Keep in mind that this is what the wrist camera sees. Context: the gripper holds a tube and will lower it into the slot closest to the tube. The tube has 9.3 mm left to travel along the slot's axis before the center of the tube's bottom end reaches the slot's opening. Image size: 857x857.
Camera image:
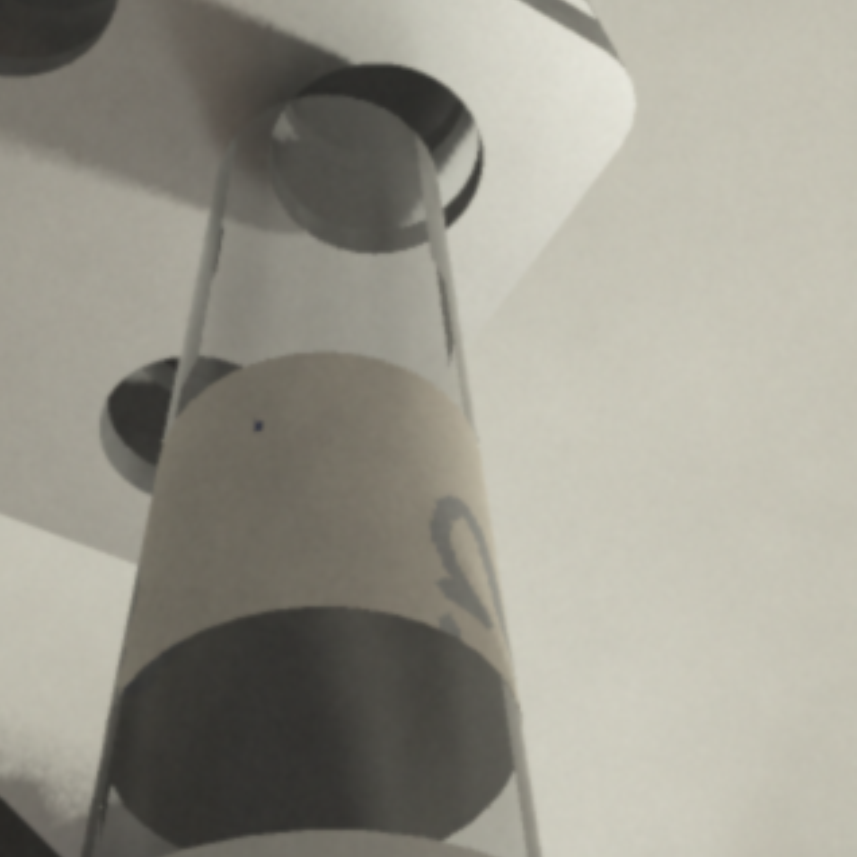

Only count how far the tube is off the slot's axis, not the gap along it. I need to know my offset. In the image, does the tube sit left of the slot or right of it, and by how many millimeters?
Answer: Left of it, 6.4 mm
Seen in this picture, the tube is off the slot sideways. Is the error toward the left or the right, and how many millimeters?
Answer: Toward the left, 6.4 mm
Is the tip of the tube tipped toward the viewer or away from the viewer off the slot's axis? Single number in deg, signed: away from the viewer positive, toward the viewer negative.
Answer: -1
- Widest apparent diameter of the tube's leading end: 200 px
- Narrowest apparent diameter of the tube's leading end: 172 px
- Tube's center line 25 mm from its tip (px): (325, 308)
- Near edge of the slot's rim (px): (377, 62)
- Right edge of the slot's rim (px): (483, 162)
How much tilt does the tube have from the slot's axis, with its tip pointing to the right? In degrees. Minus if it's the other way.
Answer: 0
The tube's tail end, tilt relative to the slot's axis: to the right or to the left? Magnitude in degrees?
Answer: 0 deg
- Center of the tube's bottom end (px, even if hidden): (327, 192)
